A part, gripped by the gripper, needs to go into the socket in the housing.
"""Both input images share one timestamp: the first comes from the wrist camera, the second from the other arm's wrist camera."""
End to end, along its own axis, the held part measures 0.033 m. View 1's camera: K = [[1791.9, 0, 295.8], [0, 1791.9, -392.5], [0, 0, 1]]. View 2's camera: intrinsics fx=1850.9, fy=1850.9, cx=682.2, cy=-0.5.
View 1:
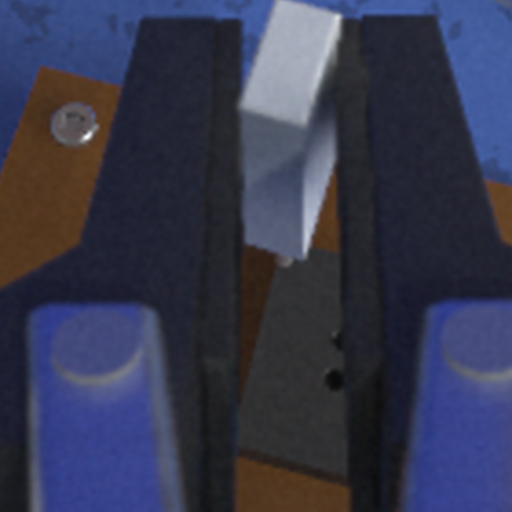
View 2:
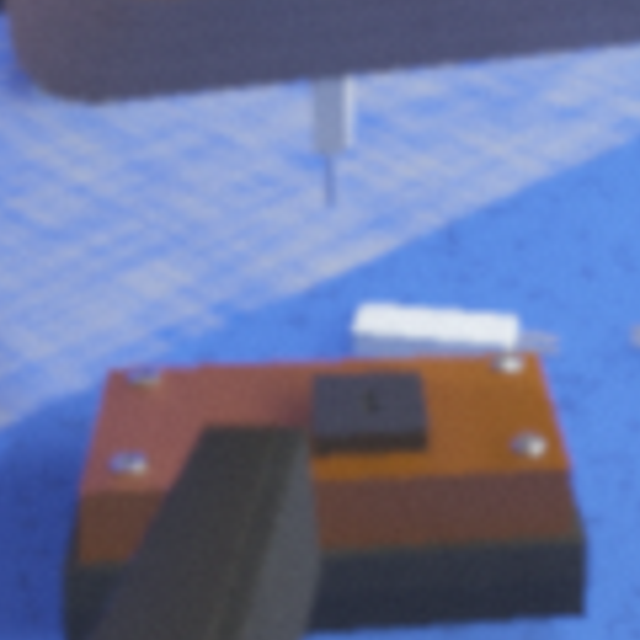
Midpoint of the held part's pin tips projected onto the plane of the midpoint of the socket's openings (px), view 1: [280, 355]

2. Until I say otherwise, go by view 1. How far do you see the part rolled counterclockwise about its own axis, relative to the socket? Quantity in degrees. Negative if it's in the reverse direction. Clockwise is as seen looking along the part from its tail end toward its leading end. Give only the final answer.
-3

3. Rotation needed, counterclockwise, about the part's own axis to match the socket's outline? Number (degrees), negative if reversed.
3
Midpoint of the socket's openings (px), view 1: [338, 359]
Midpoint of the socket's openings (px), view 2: [369, 401]
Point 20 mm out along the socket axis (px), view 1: [351, 284]
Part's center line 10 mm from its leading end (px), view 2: [330, 129]
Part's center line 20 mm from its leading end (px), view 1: [290, 138]
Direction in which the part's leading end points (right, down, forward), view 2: [-0.03, 0.96, 0.26]

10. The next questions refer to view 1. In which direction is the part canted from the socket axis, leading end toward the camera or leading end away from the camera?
Away
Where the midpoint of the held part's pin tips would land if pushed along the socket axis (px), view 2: [330, 405]

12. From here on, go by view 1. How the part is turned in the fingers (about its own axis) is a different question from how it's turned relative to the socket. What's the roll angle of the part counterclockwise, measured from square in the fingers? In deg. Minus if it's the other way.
-18
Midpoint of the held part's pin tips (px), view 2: [332, 200]

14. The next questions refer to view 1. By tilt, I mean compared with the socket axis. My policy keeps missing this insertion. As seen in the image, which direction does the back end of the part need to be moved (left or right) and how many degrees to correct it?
Right, 2 degrees

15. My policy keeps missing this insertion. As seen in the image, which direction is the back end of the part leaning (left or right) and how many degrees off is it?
Left, 2 degrees
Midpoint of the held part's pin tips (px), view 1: [290, 236]
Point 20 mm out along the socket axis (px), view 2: [371, 264]
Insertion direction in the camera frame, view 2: [-0.05, 0.97, 0.23]
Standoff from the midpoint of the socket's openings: 30 mm
